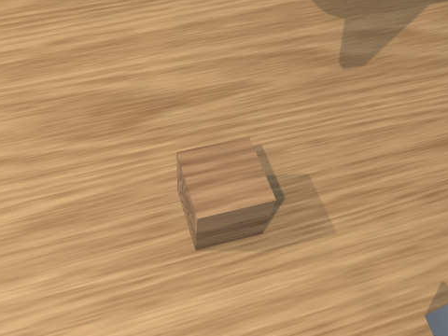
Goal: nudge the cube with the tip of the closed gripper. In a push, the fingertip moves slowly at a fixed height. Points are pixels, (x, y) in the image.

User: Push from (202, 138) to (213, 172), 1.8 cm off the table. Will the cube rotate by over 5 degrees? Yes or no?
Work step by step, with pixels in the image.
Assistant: In the image, it goes mostly down.
The center of mass is at (221, 195).
The push's line passes through the center of mass.
Pushing down, through the center of mass, slides it with almost no turn.
Answer: No
